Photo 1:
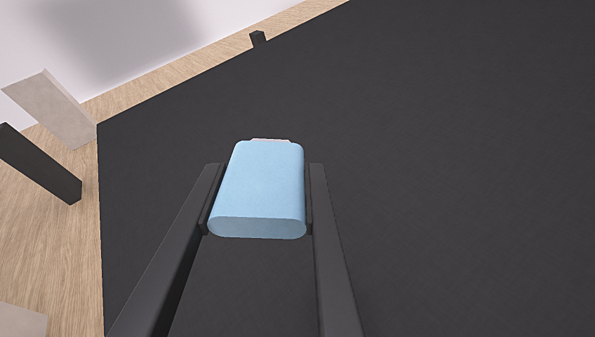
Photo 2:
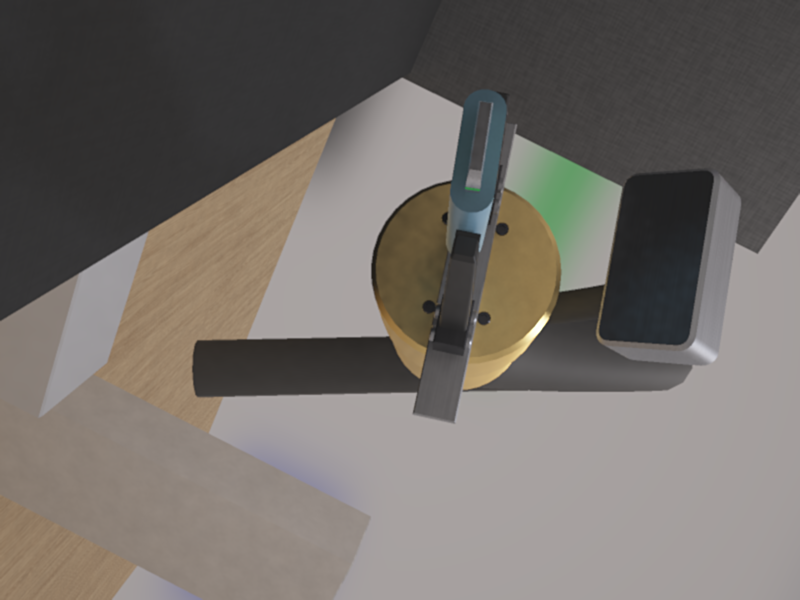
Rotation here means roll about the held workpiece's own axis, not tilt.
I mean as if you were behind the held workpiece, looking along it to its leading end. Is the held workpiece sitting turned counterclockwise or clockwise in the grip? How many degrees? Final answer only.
3° clockwise
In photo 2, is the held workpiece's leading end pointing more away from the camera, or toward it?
Toward
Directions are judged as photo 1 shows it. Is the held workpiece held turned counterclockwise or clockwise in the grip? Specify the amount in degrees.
3° clockwise
